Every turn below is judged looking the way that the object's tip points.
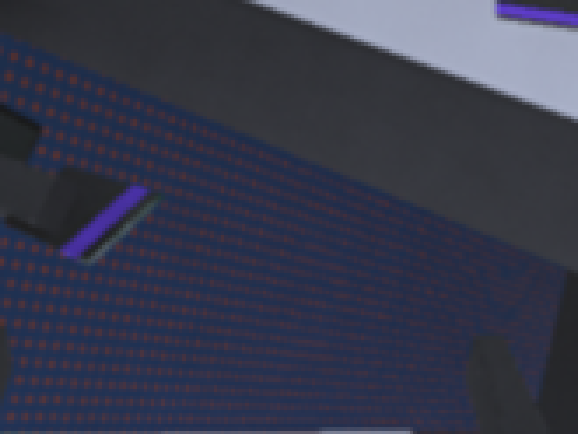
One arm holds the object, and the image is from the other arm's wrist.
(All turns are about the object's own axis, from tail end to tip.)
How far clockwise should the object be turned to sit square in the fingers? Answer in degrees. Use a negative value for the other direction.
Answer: 25
